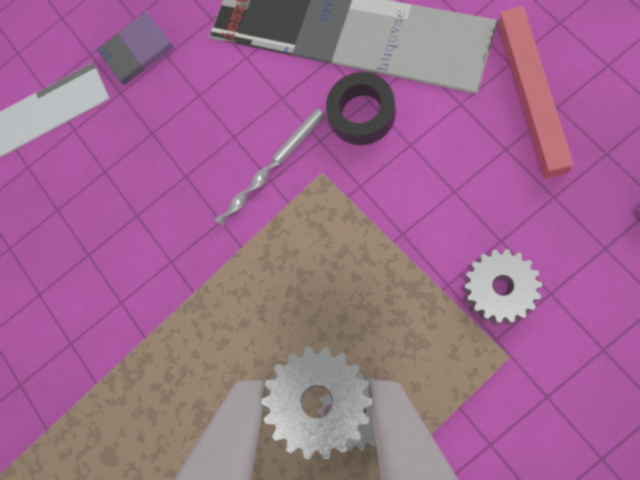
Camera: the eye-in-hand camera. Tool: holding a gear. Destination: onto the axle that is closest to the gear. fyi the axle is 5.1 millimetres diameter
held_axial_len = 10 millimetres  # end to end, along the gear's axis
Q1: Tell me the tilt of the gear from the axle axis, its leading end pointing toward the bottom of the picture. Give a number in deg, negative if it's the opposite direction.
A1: 2

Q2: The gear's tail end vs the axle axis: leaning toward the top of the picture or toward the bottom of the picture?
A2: up

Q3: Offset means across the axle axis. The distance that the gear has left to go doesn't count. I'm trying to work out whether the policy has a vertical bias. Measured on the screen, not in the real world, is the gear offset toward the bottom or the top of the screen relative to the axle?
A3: Top

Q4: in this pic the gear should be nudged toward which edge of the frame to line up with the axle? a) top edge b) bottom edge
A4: b

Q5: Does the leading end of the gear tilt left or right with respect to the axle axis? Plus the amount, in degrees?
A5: 9° left

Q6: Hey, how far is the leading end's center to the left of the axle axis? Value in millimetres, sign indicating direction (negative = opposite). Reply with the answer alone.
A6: 3

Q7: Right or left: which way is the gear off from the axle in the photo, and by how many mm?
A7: Left, 3 mm

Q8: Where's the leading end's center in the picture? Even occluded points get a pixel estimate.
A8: (317, 403)

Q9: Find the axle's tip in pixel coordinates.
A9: (331, 415)

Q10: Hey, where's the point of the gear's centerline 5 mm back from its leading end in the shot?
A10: (316, 402)

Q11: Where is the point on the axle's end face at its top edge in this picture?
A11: (331, 407)

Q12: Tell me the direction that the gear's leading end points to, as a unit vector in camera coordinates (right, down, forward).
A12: [0.00, 0.28, 0.96]
